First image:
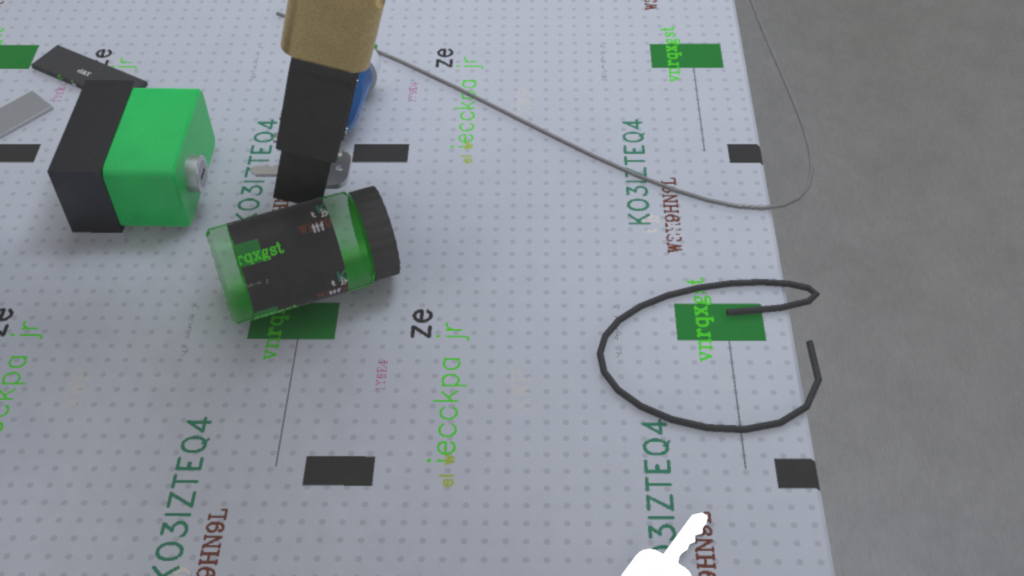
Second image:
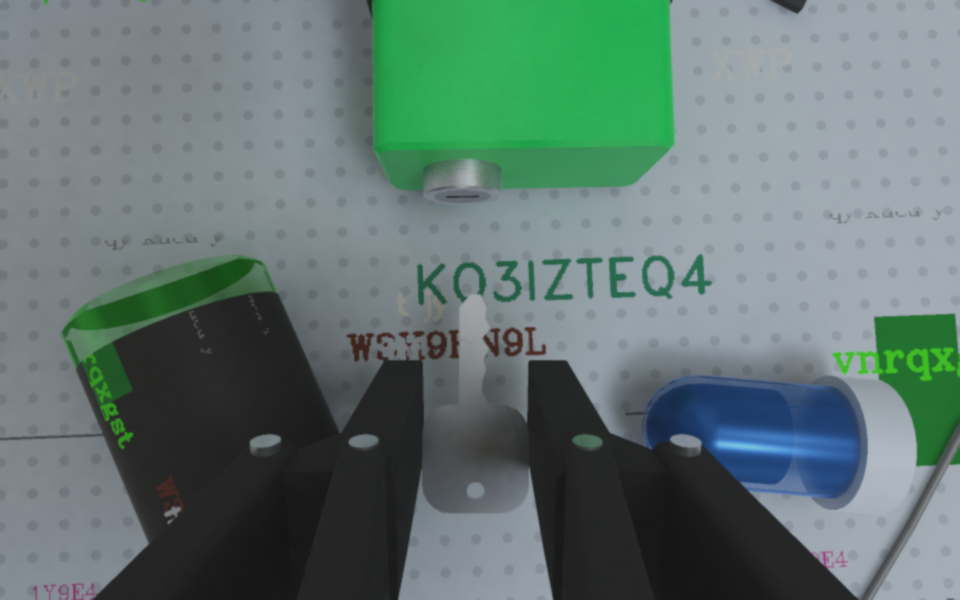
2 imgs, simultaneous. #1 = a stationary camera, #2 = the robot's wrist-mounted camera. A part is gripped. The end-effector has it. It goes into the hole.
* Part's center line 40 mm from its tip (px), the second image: (475, 469)
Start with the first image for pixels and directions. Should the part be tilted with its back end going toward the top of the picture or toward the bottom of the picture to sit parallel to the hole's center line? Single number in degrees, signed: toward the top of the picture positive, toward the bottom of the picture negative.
-1
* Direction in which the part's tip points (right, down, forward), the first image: [-1.00, 0.00, 0.08]
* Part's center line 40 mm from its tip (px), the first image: (331, 169)
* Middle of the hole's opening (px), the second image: (462, 196)
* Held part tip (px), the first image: (250, 170)
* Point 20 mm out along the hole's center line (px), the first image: (243, 174)
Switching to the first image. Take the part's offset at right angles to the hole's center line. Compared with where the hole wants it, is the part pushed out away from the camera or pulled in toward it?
Pushed out
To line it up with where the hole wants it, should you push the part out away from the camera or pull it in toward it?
Pull in
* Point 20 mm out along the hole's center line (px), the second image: (464, 280)
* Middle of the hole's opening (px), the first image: (202, 173)
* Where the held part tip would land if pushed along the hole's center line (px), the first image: (203, 169)
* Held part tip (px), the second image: (475, 295)
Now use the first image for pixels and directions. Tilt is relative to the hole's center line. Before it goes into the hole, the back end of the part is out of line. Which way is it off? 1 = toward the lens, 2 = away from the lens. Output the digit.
1
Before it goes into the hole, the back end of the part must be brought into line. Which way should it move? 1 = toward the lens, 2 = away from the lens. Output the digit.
2
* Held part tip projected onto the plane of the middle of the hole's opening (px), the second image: (473, 196)
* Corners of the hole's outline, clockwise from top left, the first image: (203, 166), (204, 169), (201, 180), (200, 177)
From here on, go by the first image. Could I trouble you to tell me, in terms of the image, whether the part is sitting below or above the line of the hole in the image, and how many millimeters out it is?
Above, 2.1 mm
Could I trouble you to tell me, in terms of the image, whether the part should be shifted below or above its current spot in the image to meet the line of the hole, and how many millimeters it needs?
Below, 2.1 mm
